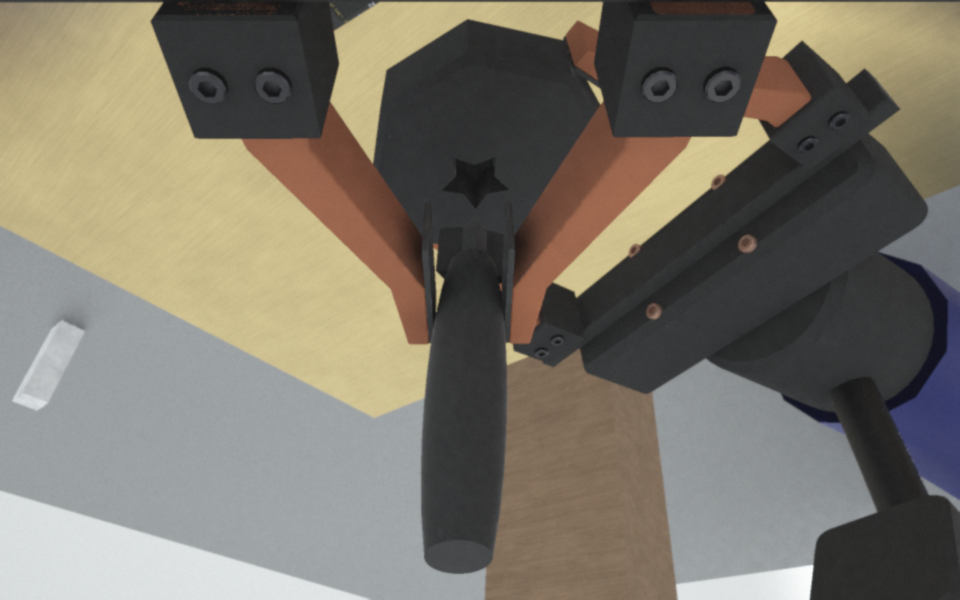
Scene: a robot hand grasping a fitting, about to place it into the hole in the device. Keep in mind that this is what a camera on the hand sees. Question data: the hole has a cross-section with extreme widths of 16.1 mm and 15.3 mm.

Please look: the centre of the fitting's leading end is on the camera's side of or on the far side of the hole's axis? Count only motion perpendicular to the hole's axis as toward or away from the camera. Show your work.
Leading end at (473, 239), hole at (475, 181)
Gap along the axis ≈ 15.8 mm
Pushed straight in, it lands at (472, 193)
Its miss has a component of 12.2 px away from the camera
Scale that way ≈ 3.38 px/mm
Offset = 12.2 / 3.38 = 3.6 mm
Final answer: Far side

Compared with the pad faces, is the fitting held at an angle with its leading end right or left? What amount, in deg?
Right, 2°

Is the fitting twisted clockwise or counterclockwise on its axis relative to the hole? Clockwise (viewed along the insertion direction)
Counterclockwise

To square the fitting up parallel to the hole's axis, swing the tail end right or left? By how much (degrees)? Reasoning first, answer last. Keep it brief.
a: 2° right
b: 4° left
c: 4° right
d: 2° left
Leading end at (473, 239)
50 mm back along its center line: (463, 441)
If it were straight, that would be at (474, 442)
The difference has a component of 10.4 px left
At about 5.91 px/mm, that's 10.4 / 5.91 = 1.8 mm
Its tail end leans asin(1.8 / 50) = 2° that way, so its leading end points right
Final answer: a
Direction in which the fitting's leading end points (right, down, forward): [0.02, -0.75, 0.67]
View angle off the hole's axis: 38°
